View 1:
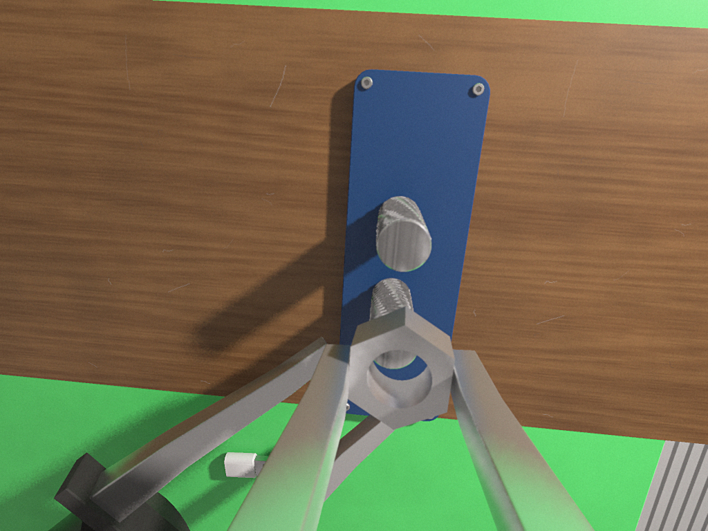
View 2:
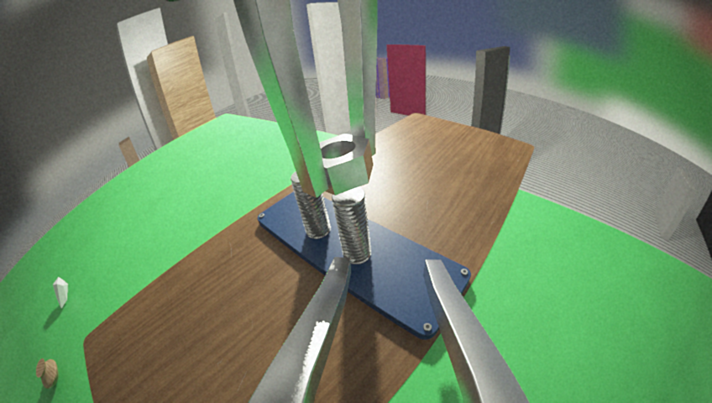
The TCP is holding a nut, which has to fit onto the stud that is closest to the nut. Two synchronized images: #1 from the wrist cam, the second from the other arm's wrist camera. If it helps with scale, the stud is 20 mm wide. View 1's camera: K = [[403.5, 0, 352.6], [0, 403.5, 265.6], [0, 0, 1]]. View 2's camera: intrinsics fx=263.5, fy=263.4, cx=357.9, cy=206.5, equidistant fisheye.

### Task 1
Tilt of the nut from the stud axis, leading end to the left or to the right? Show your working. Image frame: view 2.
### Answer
Leading end at [343, 175]
10 mm back along its center line: [339, 160]
If it were straight, that would be at [341, 160]
The difference has a component of 1.7 px to the left
At about 1.85 px/mm, that's 1.7 / 1.85 = 0.9 mm
Its back end leans asin(0.9 / 10) = 5° that way, so its leading end points to the right
=> Right
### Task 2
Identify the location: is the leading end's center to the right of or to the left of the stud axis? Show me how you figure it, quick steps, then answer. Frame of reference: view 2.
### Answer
Leading end at [343, 175], stud at [348, 194]
Gap along the axis ≈ 10.5 mm
Pushed straight on, it lands at [345, 190]
Its miss has a component of 1.8 px to the left
Scale that way ≈ 1.73 px/mm
Offset = 1.8 / 1.73 = 1.0 mm
=> Left
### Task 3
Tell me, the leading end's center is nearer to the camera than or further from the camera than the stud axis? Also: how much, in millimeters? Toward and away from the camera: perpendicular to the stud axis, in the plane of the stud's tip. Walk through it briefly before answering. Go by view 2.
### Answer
View 2: leading end at [343, 175], stud at [348, 194]
View 1: leading end at [400, 354], stud at [393, 348]
Let g be the gap along the axis, d the offset away from view 2's camera, and s the offset to the right in view 2
s ≈ -1.0 mm
In view 2 it looks 10.9 mm out along the axis: 0.81 g + 0.59 d = 10.9
In view 1 it looks 2.3 mm out along the axis: 0.5 g - 0.56 d + 0.66 s = 2.3
Solving: g = 10.5 mm, d = 4.1 mm
=> Further, 4.1 mm
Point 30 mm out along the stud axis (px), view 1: [395, 397]
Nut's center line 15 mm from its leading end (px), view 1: [399, 376]
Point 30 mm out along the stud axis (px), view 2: [341, 147]
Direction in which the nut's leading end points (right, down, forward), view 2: [0.19, 0.76, 0.63]
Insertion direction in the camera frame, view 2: [0.09, 0.77, 0.63]
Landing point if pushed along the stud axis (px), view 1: [399, 340]
